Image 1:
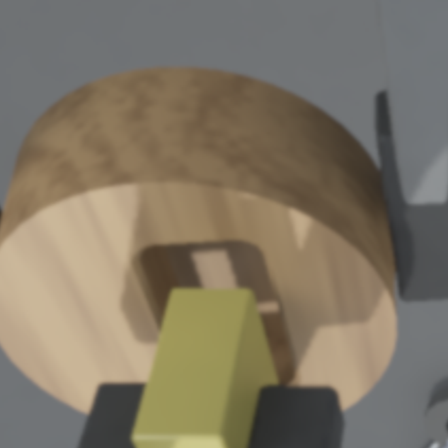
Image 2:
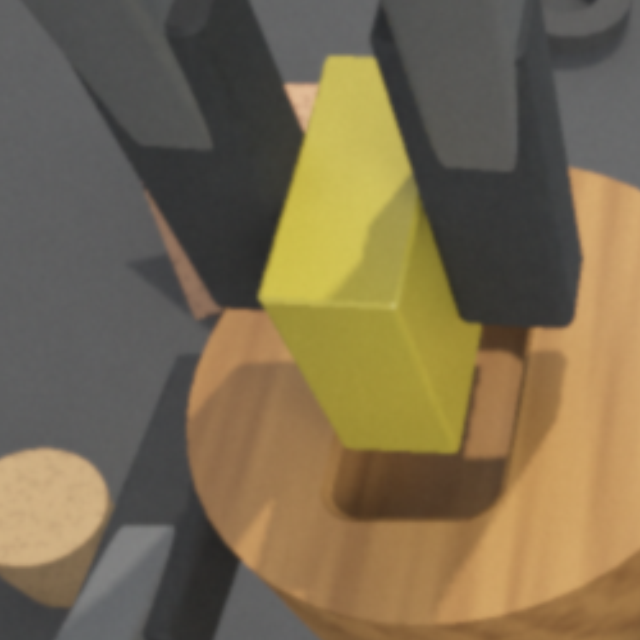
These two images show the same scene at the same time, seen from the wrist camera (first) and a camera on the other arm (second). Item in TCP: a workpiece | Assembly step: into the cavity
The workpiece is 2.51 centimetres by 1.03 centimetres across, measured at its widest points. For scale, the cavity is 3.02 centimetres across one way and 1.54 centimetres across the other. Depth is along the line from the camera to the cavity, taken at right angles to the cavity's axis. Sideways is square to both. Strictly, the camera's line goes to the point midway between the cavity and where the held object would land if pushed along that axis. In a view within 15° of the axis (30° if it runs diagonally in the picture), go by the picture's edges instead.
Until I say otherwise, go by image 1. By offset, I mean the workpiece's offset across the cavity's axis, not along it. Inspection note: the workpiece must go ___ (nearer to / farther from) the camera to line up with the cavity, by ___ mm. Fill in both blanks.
Nearer to, 2.2 mm

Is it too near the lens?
No

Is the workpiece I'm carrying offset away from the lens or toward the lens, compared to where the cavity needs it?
It's offset away from the lens.

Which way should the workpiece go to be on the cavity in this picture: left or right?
left

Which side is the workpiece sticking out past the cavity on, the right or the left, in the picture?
right

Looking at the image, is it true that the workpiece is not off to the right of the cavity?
No

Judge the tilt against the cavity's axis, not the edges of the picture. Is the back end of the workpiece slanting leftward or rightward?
It slants leftward.

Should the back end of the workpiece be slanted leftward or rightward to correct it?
It should be slanted rightward.

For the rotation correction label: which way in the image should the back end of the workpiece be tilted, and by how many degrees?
Right, 6°
